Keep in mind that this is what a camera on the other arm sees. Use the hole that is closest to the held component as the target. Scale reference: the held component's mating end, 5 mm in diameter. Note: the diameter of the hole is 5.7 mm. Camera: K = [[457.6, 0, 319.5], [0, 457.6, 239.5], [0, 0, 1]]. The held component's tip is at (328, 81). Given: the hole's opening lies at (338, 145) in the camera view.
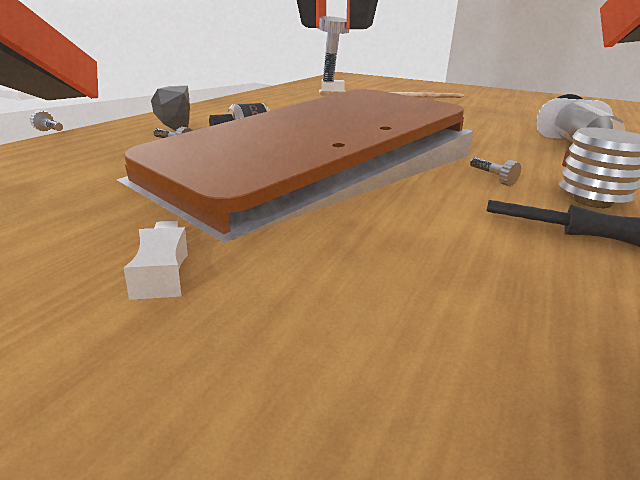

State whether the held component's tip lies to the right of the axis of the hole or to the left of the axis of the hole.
left
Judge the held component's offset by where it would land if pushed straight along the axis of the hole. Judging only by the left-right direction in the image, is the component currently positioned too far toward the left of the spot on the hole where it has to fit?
Yes
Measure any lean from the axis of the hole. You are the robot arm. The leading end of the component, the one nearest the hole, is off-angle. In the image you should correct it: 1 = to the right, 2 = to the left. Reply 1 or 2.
1
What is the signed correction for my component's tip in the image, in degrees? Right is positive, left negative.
7°
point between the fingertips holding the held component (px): (336, 28)
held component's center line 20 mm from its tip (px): (333, 28)
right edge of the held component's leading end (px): (333, 81)
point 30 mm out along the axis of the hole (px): (338, 73)
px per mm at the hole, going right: 2.3
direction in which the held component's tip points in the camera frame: [-0.10, 0.83, 0.56]
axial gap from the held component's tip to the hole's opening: 27.0 mm
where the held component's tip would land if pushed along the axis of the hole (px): (328, 144)
